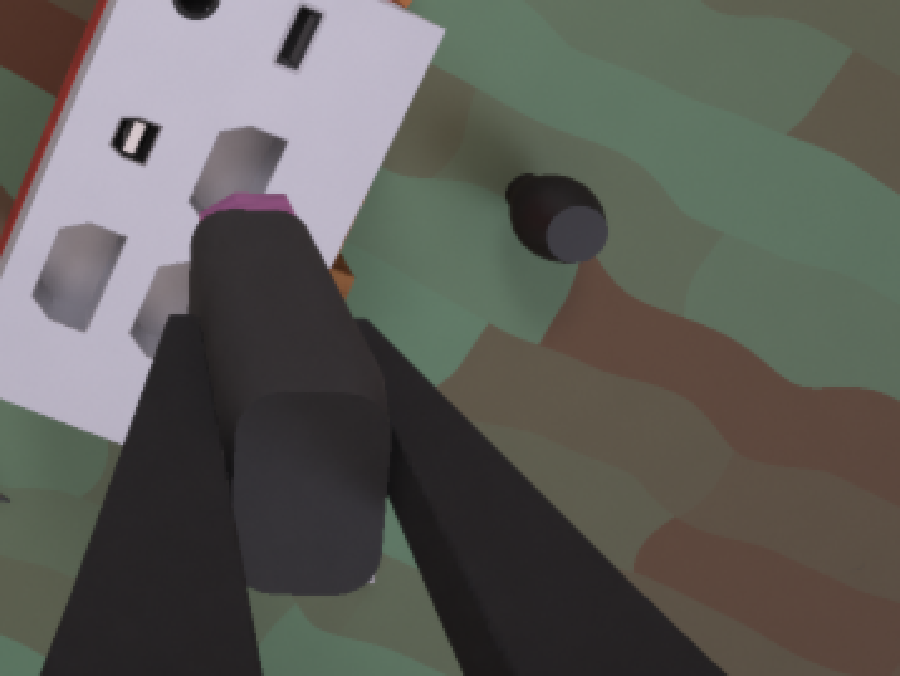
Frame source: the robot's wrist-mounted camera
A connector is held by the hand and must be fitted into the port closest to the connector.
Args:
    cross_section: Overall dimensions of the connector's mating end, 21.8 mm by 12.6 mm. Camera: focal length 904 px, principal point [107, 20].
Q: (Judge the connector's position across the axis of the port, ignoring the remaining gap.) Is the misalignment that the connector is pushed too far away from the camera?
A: No

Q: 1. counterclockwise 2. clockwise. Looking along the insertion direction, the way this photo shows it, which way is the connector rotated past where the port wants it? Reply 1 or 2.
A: 1

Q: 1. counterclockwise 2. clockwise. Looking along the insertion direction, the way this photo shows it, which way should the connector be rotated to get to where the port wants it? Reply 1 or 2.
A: 2

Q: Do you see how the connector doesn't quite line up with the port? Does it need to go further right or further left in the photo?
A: It needs to go further right.

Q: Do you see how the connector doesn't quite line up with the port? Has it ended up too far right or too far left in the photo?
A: It's ended up too far left.
